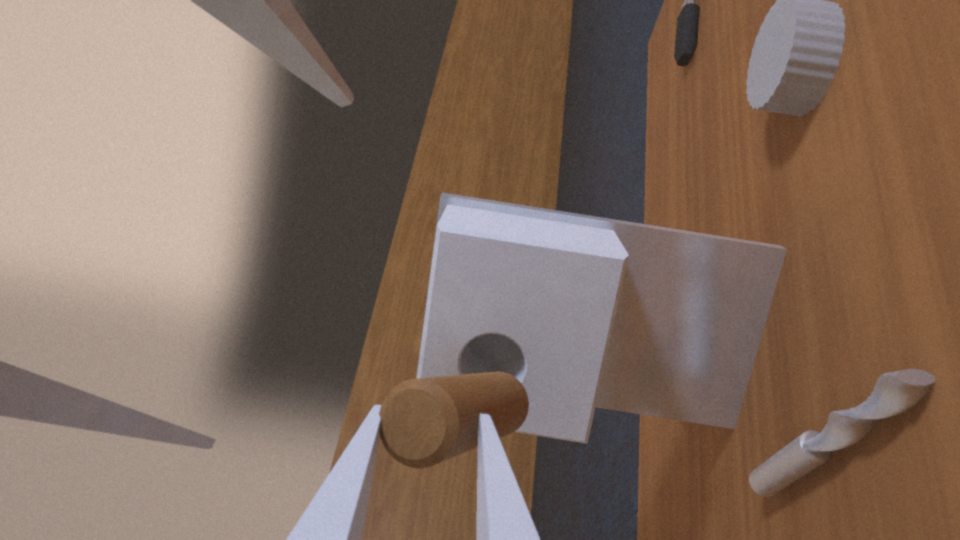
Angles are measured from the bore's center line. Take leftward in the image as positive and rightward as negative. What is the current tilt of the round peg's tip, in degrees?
-17°

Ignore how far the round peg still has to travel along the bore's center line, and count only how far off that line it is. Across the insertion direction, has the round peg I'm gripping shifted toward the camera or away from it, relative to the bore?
It has shifted away from the camera.

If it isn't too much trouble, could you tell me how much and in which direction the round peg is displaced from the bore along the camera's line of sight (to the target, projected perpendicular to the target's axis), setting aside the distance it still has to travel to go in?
5 mm away from the camera

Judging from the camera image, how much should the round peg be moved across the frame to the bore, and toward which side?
3 mm toward the left

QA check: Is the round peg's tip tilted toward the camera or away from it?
The tip is tilted 23° away from the camera.
